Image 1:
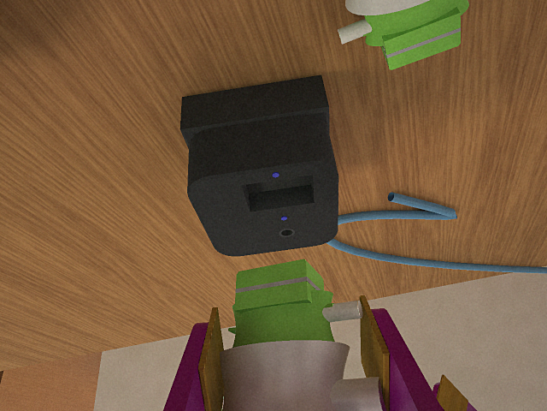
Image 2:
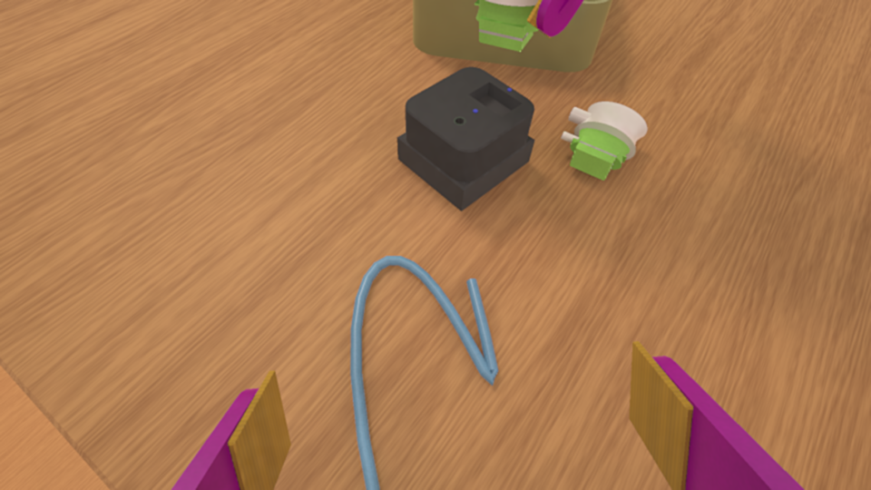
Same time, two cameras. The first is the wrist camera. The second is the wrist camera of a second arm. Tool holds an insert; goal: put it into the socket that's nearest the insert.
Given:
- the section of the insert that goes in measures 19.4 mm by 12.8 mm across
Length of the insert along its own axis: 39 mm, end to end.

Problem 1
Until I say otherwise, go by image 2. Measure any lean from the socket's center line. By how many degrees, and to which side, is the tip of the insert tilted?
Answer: 5° to the right
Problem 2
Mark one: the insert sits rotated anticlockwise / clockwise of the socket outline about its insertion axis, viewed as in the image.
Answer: anticlockwise
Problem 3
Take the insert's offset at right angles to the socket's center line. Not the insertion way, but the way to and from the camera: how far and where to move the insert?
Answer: 4 mm closer to the camera
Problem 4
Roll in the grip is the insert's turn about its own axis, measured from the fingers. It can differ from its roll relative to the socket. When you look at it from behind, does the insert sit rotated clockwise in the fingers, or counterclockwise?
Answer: counterclockwise
